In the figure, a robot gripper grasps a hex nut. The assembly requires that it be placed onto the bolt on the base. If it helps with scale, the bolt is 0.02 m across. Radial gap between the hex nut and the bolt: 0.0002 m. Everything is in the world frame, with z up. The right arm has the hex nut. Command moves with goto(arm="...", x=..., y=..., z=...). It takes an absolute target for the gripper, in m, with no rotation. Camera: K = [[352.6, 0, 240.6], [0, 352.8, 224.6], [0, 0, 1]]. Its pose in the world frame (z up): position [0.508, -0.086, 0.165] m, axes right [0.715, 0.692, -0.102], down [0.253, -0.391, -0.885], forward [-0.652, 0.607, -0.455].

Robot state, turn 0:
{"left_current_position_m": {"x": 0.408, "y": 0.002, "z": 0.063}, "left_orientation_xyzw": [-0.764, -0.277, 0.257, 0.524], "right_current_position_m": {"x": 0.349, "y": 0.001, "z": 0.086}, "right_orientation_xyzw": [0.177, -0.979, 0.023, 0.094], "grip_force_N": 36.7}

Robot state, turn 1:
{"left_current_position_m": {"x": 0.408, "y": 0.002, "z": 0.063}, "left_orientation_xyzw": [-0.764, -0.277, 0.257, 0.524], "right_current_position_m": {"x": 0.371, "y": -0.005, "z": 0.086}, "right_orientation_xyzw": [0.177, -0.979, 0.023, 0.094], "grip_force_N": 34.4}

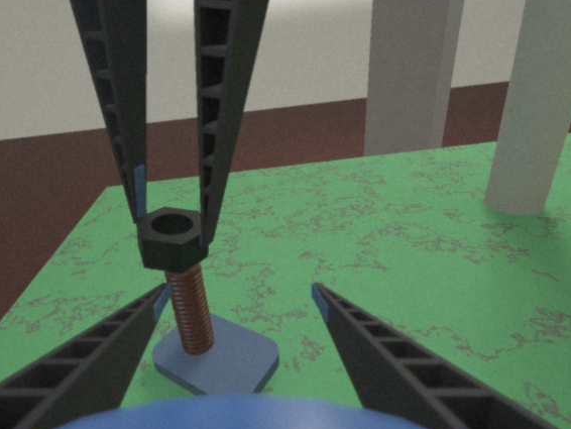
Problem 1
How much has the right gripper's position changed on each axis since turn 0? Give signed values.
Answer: {"x": 0.022, "y": -0.006, "z": 0.000}

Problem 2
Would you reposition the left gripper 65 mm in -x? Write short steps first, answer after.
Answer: Now at {"x": 0.408, "y": 0.002, "z": 0.063}
Move by {"x": -0.065, "y": 0.000, "z": 0.000}
x: 0.408 - 0.065 = 0.343
y: 0.002 + 0.000 = 0.002
z: 0.063 + 0.000 = 0.063
So: goto(arm="left", x=0.343, y=0.002, z=0.063)

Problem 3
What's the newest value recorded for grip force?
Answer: 34.4 N

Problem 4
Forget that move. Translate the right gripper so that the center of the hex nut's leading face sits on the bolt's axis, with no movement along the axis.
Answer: goto(arm="right", x=0.372, y=-0.002, z=0.086)
